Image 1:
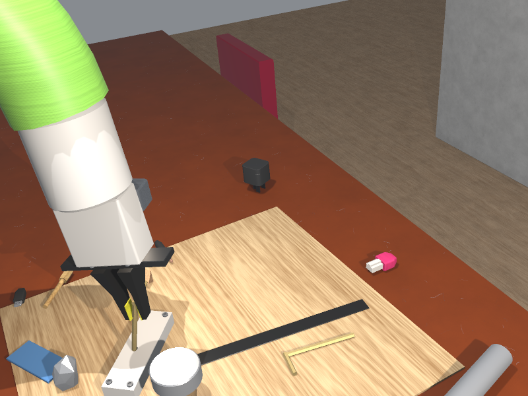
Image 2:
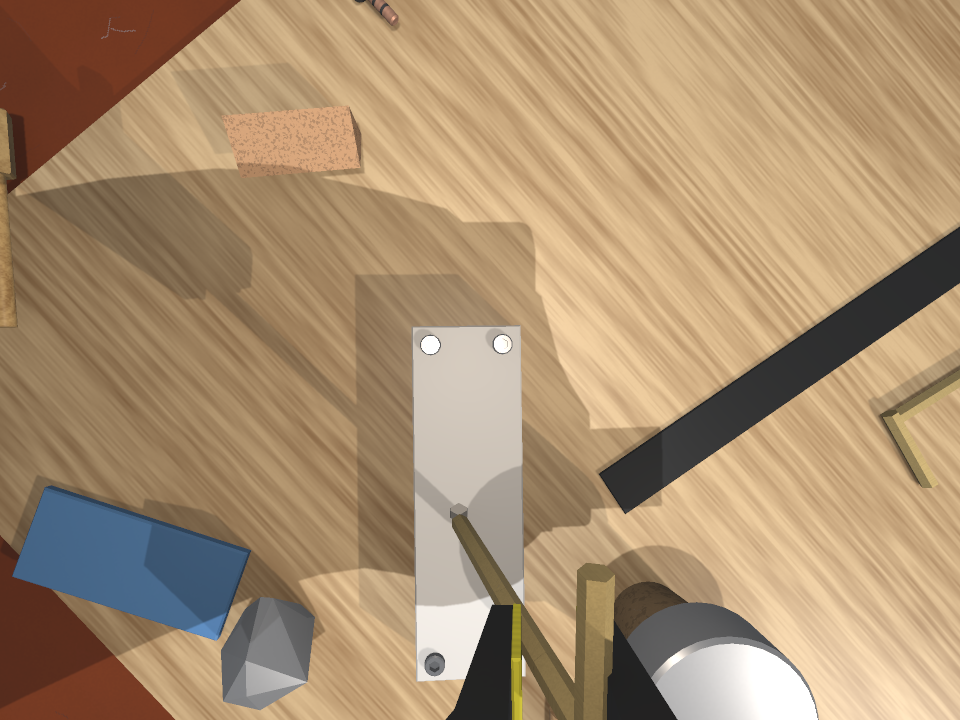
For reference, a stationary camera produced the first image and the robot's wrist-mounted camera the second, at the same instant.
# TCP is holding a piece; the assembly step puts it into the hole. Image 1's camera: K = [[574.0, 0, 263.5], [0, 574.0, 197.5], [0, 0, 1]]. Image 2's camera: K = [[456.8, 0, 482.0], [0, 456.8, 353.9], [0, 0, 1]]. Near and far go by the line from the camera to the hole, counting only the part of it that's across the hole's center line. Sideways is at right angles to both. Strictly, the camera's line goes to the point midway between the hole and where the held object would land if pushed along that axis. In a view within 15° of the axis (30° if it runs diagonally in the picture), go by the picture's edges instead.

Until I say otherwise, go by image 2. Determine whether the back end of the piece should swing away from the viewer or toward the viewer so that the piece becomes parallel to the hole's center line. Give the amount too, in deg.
Toward, 5 degrees
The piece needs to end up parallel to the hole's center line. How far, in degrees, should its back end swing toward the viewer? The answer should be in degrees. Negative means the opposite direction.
5
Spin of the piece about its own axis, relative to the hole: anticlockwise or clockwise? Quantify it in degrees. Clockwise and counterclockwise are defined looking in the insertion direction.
0 degrees
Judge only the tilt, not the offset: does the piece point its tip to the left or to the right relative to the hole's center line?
Left
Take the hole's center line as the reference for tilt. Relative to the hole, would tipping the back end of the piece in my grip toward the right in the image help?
No
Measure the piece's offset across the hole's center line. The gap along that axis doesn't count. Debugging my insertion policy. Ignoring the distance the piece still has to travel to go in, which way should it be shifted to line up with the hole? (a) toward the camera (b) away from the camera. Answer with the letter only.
a
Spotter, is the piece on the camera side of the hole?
No
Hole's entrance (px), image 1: [135, 348]
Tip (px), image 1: [134, 349]
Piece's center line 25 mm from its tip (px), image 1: [134, 333]
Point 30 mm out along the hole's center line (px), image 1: [128, 325]
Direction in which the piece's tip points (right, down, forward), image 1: [-0.15, 0.76, 0.63]
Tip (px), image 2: [459, 521]
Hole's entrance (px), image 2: [458, 512]
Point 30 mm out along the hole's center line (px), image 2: [458, 558]
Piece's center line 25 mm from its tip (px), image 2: [486, 567]
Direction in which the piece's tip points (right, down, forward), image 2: [-0.31, -0.09, 0.95]
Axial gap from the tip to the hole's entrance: 0.7 mm
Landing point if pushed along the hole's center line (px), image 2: [459, 520]
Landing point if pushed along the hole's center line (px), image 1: [134, 350]
